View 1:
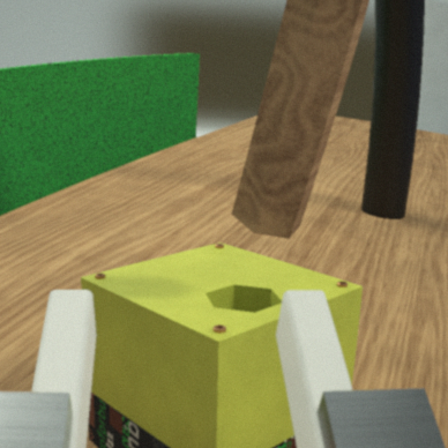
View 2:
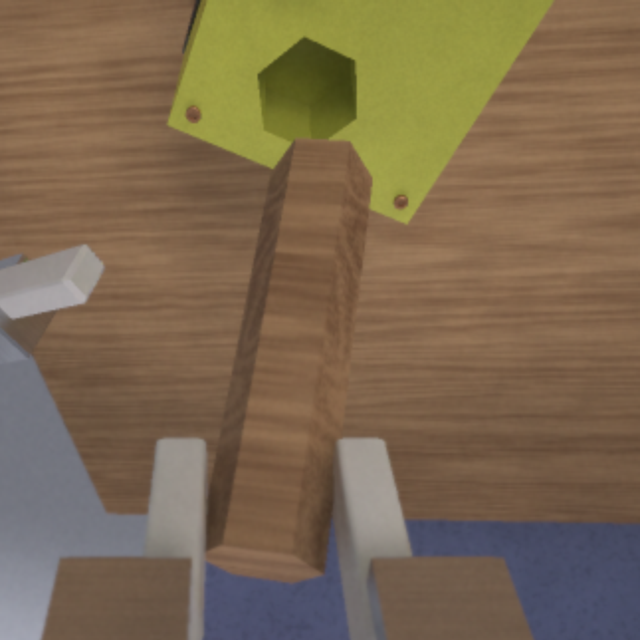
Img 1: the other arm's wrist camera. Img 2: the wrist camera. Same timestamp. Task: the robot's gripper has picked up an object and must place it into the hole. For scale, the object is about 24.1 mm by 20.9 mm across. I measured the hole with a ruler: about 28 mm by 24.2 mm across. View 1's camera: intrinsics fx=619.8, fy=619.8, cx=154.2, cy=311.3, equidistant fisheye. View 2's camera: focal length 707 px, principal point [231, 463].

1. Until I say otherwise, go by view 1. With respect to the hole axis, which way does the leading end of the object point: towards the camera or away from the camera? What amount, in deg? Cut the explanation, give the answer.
13° away
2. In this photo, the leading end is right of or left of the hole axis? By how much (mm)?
7.0 mm right
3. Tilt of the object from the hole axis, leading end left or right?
left
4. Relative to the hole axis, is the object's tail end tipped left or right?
right
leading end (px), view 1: [266, 220]
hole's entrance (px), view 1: [243, 297]
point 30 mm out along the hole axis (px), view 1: [245, 212]
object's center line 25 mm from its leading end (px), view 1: [286, 152]
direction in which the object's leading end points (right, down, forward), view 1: [-0.17, 0.79, 0.59]
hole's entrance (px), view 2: [308, 96]
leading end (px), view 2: [321, 175]
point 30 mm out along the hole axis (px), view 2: [310, 154]
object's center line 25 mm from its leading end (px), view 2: [307, 261]
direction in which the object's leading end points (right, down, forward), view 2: [0.17, -0.91, 0.37]
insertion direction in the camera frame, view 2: [0.05, -0.76, 0.64]
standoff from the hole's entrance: 27.5 mm
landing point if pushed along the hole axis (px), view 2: [318, 122]
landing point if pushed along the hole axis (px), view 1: [263, 297]
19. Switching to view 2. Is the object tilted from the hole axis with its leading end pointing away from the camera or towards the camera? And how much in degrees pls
17° towards
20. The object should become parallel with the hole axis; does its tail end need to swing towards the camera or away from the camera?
towards
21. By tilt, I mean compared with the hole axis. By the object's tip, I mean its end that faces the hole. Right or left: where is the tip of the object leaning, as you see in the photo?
right
